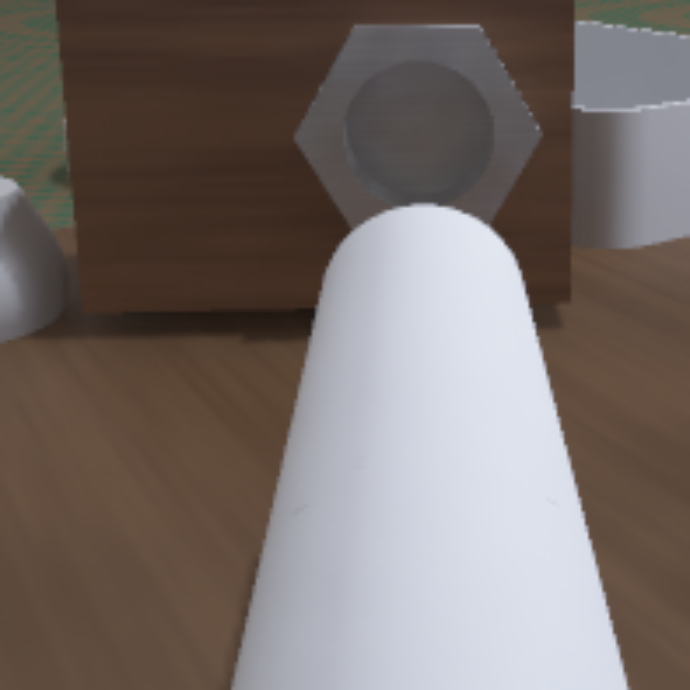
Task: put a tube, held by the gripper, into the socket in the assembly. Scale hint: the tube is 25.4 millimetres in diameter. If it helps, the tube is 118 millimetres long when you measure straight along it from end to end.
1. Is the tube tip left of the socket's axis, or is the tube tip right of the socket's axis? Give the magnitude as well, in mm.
Right, 0.3 mm
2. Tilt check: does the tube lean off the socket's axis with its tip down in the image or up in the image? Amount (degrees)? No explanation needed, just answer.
0°
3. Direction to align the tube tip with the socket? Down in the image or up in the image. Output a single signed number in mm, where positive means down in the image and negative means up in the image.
-5.9
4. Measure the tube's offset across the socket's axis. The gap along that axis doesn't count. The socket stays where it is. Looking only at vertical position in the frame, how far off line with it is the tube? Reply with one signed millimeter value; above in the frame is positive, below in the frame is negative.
-5.9 mm
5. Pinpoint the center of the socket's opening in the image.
(418, 136)
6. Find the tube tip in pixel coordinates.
(423, 303)
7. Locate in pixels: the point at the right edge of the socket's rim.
(494, 135)
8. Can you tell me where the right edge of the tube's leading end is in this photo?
(524, 301)
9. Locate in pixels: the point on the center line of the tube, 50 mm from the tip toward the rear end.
(426, 488)
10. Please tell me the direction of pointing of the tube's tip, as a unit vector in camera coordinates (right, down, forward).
[-0.05, -0.26, 0.97]
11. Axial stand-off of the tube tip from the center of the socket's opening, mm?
Can't tell exactly from nearly end-on: roughly 71 to 96 mm. A look from the side would help.
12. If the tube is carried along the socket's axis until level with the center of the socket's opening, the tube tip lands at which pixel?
(421, 168)
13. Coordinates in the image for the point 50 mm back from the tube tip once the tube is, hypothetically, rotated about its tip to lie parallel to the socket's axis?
(426, 488)
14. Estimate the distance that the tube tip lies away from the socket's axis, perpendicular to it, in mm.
5.9 mm
